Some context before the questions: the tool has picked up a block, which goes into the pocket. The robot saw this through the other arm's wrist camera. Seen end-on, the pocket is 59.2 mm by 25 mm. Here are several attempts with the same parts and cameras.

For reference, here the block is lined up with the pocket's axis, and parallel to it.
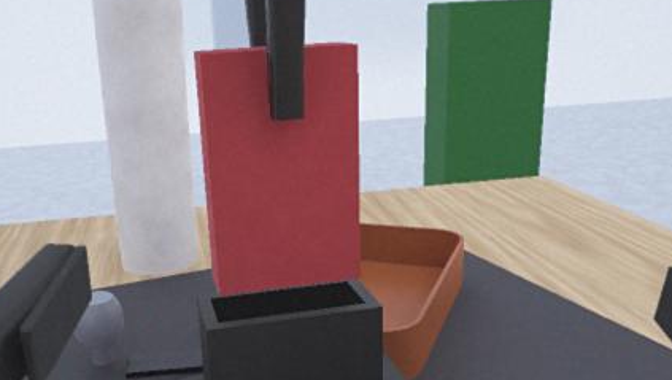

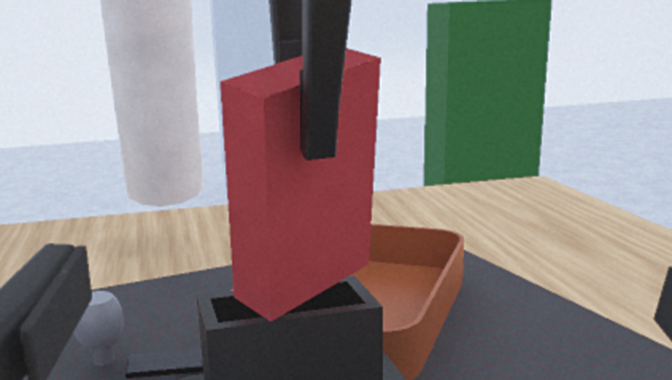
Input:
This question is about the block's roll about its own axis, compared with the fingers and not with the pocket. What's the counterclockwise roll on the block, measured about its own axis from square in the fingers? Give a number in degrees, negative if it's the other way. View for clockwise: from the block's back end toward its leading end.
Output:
30

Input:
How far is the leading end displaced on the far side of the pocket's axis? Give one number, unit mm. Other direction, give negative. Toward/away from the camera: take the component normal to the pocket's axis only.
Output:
6.3

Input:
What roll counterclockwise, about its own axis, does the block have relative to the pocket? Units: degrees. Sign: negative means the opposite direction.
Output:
30

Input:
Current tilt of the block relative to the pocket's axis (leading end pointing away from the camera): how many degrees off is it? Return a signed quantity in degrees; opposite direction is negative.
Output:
13
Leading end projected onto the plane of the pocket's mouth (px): [303, 294]
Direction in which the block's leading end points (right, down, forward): [0.02, 0.84, 0.54]

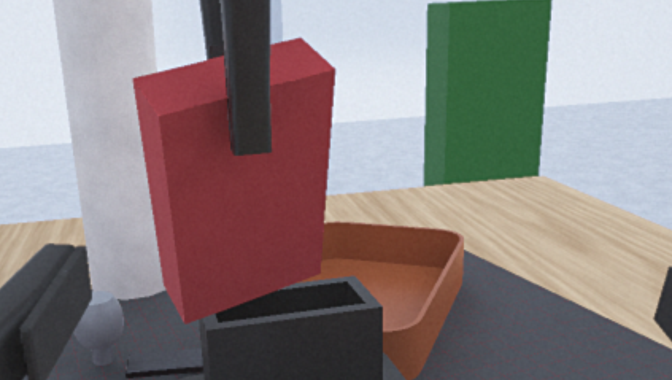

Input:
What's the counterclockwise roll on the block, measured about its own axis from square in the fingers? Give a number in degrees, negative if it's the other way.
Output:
14

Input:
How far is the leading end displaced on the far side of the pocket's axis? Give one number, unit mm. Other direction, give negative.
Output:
-11.8

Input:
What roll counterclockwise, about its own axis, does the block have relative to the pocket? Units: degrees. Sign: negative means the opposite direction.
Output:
15

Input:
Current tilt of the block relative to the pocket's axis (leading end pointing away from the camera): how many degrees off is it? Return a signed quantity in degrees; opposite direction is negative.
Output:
25
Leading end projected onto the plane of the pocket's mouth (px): [245, 315]
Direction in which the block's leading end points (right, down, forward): [-0.01, 0.71, 0.70]

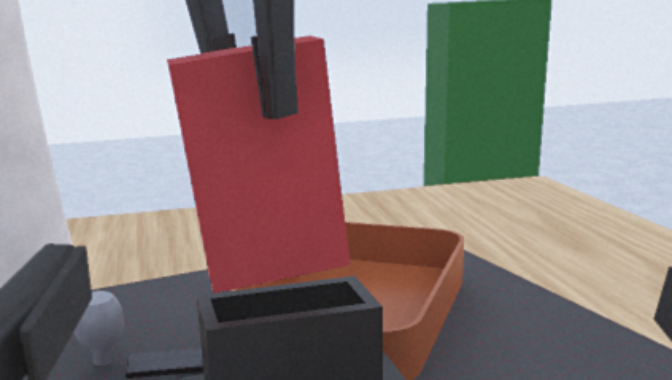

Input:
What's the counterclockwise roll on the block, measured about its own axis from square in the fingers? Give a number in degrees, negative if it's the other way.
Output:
-24

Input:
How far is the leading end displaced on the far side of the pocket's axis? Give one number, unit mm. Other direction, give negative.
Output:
9.1

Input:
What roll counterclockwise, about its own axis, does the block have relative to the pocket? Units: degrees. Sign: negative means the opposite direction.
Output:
-2

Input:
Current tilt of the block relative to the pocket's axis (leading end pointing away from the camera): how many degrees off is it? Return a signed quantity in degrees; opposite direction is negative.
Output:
2
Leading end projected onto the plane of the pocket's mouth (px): [278, 292]
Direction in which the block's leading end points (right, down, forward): [0.14, 0.92, 0.37]

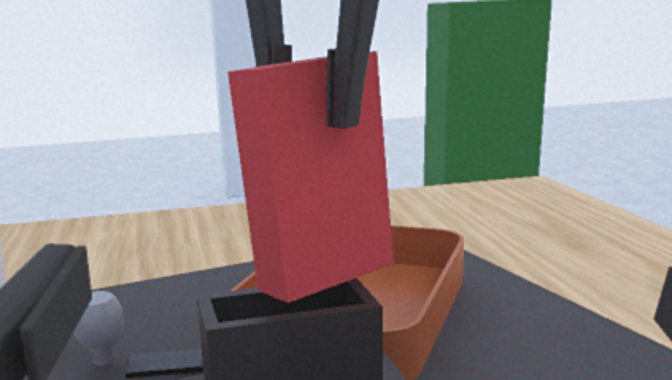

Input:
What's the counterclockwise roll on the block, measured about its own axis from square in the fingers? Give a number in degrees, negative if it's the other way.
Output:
-14

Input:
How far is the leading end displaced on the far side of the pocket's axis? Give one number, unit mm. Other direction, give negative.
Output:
14.4

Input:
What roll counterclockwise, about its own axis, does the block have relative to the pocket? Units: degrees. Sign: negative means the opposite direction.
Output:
22

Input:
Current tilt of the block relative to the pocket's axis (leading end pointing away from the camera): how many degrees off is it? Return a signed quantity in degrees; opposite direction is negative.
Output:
-2
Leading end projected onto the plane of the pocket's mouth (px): [327, 286]
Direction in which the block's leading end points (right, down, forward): [0.12, 0.95, 0.30]

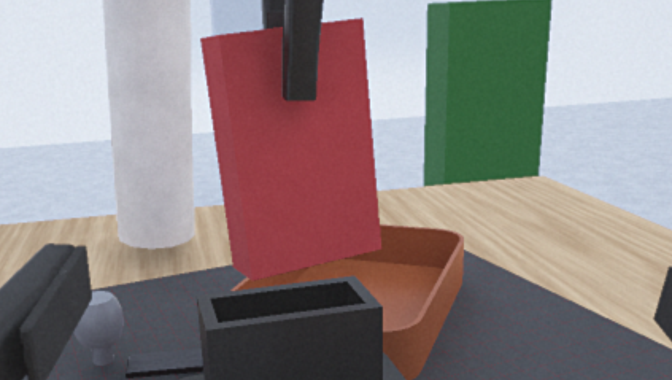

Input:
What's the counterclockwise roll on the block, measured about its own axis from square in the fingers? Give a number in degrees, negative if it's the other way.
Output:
11

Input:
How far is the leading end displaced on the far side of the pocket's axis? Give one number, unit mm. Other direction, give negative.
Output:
2.9

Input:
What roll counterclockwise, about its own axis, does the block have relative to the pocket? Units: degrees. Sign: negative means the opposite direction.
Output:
11

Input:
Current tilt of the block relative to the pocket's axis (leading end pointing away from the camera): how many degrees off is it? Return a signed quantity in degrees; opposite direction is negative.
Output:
-3
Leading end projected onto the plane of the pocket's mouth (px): [308, 297]
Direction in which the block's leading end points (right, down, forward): [0.12, 0.95, 0.29]

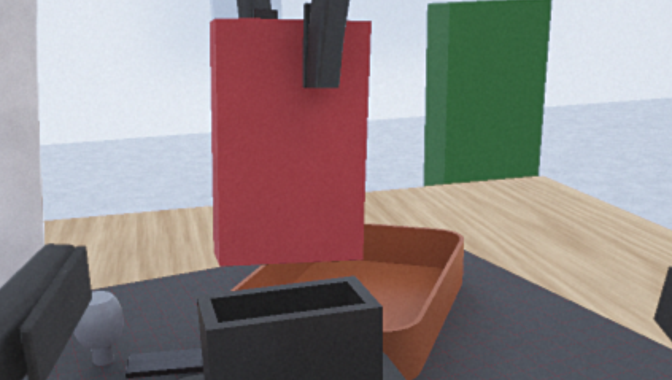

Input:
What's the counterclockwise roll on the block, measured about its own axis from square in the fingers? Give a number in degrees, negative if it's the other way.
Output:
-26

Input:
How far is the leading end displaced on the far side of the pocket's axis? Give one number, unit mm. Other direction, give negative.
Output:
0.1

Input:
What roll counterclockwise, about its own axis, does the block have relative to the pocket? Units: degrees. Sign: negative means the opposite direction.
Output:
-1

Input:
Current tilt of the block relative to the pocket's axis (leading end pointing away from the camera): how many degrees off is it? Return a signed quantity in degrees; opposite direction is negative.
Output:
-5
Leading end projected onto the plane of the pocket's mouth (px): [288, 300]
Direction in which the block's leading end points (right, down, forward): [-0.01, 0.97, 0.26]

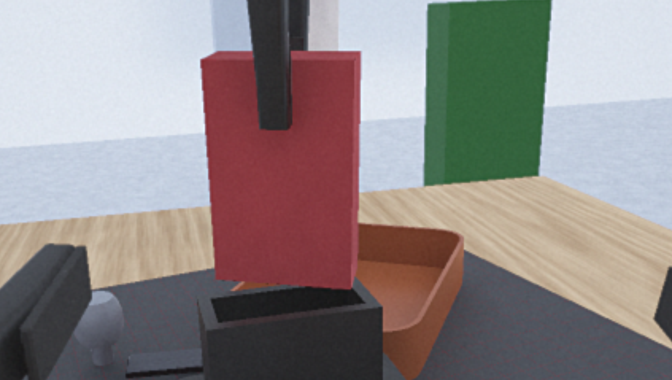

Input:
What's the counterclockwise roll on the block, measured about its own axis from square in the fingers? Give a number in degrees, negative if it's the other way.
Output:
0

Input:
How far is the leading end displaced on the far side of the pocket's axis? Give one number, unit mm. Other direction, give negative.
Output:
11.7

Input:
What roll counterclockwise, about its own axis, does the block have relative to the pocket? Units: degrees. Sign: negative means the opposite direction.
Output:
-25

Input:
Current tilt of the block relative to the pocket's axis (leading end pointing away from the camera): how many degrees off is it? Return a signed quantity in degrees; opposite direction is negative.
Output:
4
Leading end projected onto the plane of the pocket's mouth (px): [288, 289]
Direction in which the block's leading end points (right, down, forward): [0.03, 0.91, 0.40]
